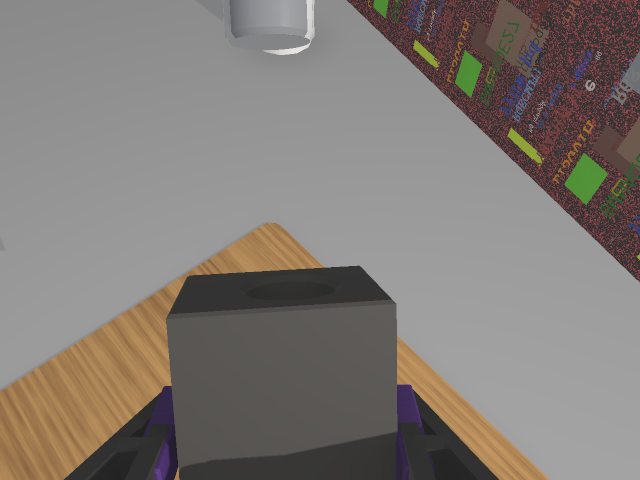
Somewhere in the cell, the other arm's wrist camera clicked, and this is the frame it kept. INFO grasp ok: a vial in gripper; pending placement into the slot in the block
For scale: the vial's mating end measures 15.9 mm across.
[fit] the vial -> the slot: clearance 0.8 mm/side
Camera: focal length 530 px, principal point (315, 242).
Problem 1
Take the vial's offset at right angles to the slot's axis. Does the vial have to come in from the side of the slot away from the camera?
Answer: No
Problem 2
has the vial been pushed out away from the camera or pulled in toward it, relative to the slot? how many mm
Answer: pulled in toward the camera, 1.5 mm
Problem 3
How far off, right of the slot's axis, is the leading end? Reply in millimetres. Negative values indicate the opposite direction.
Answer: -1.8
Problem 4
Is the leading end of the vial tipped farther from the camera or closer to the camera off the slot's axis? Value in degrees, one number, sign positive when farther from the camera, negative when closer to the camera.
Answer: 0
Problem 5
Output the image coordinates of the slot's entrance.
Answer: (290, 286)
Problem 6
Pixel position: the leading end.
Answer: (270, 42)
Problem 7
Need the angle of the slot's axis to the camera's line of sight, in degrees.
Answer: 75 deg
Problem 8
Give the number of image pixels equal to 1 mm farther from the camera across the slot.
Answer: 1.3
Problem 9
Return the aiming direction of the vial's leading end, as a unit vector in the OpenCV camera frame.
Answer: [0.03, 0.98, 0.17]
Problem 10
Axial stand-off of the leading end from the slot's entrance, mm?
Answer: 45.1 mm
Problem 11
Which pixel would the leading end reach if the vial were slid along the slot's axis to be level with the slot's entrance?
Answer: (281, 288)
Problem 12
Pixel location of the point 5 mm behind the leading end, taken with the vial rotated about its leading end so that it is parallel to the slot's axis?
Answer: (268, 12)
